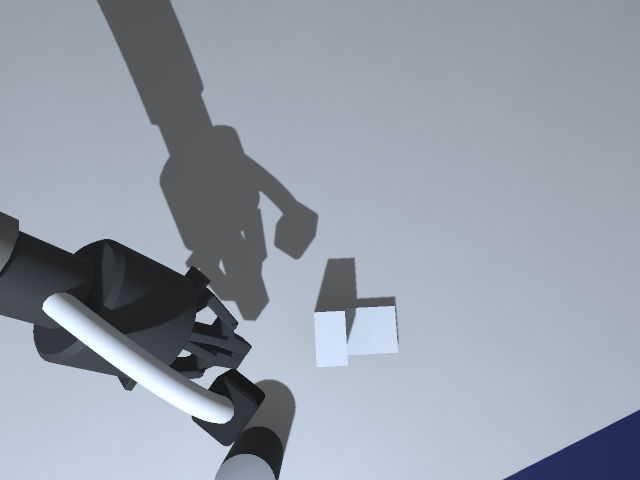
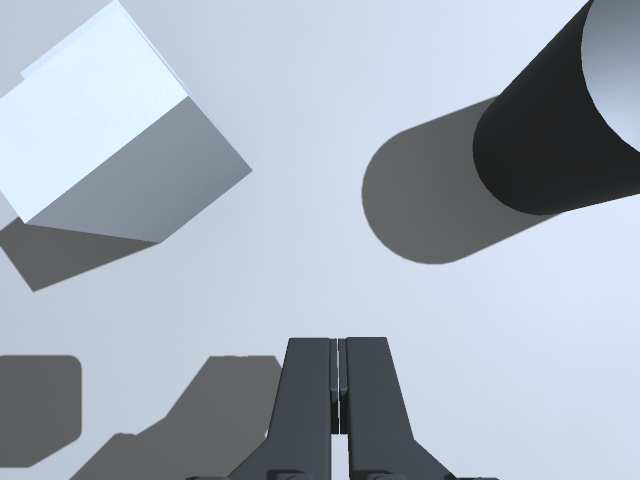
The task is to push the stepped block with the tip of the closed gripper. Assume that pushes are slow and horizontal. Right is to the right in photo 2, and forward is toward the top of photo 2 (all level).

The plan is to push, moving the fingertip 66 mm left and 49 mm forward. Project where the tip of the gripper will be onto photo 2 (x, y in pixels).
[80, 165]

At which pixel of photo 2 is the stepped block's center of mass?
[137, 137]

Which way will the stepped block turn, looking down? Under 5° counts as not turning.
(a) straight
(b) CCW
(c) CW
c

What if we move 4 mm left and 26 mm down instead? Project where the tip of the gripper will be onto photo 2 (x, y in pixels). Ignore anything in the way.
[323, 341]

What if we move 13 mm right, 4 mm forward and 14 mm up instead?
[400, 358]
